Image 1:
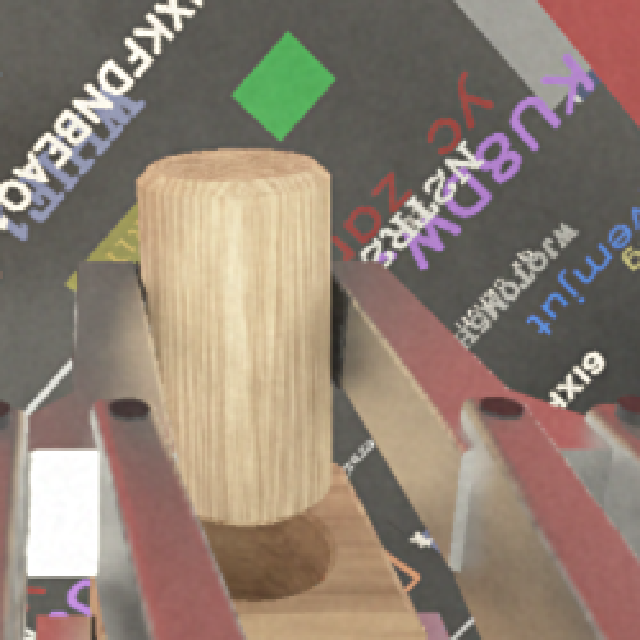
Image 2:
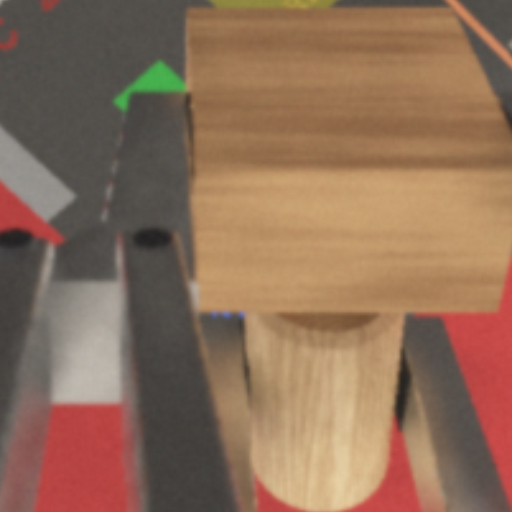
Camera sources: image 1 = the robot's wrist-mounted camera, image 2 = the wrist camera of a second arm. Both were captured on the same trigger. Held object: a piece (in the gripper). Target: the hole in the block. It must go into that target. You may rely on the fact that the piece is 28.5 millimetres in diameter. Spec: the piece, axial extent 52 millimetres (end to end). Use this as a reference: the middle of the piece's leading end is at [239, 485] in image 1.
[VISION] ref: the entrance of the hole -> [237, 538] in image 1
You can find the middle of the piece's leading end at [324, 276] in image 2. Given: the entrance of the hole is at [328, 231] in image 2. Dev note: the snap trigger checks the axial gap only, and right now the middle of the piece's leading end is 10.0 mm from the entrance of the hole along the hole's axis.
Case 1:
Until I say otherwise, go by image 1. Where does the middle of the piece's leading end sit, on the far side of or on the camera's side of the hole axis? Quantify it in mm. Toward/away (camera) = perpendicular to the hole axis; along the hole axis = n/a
0.5 mm to the camera's side
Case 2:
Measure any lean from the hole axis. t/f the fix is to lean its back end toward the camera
true
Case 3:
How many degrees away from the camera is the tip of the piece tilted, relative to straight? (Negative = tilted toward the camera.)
-3°
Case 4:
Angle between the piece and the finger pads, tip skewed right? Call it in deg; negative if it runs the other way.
3
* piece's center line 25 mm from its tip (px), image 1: [236, 338]
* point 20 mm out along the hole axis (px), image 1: [243, 428]
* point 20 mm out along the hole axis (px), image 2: [319, 314]
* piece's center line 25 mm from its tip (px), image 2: [320, 366]
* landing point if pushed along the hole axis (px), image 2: [329, 233]
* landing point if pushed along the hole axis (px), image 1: [236, 540]
